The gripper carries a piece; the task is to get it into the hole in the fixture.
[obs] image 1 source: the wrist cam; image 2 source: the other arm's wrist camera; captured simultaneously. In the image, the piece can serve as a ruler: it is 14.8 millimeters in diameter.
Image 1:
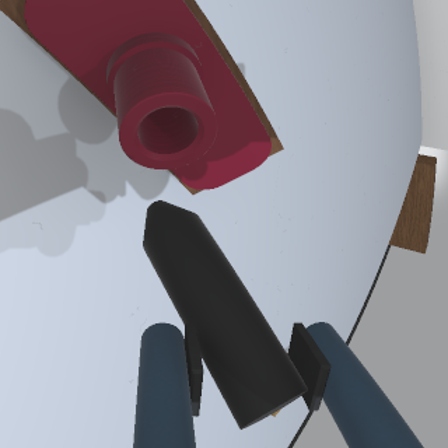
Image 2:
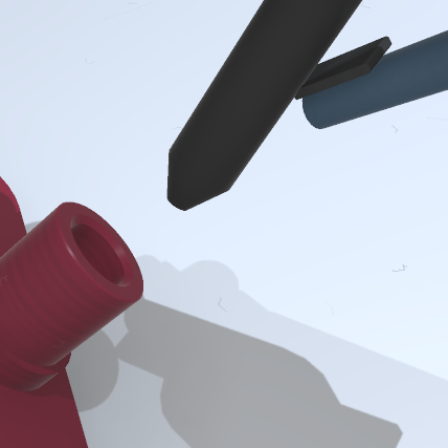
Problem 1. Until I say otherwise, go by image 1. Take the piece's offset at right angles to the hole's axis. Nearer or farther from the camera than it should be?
farther

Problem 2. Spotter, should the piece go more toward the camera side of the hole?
Yes

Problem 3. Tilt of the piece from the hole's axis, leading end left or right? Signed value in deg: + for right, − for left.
-17

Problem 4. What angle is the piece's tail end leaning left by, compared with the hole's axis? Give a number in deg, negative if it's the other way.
-17

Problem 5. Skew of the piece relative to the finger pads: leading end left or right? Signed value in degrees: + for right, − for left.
-25

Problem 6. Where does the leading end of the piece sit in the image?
(156, 208)

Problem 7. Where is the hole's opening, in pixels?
(169, 134)

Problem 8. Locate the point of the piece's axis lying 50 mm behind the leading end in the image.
(265, 393)

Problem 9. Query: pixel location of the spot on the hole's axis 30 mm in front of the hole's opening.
(191, 228)

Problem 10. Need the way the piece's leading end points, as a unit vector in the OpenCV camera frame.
[-0.41, -0.76, 0.50]

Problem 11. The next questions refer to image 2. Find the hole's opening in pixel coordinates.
(102, 249)

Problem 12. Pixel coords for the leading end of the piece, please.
(177, 203)

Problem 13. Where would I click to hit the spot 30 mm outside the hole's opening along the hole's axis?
(216, 156)

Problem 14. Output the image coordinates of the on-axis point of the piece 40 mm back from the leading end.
(289, 33)

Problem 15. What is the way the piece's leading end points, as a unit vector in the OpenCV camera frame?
[-0.50, 0.75, 0.44]

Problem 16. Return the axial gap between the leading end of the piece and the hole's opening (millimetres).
15.1 mm

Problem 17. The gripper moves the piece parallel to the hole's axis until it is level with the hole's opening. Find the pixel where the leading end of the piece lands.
(125, 245)

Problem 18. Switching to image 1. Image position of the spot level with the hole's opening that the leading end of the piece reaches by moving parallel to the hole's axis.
(149, 166)

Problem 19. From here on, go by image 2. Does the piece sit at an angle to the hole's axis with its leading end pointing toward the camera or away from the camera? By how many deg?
Away, 5 degrees

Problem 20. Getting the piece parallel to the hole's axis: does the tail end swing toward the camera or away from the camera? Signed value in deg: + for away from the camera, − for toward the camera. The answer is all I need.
+5
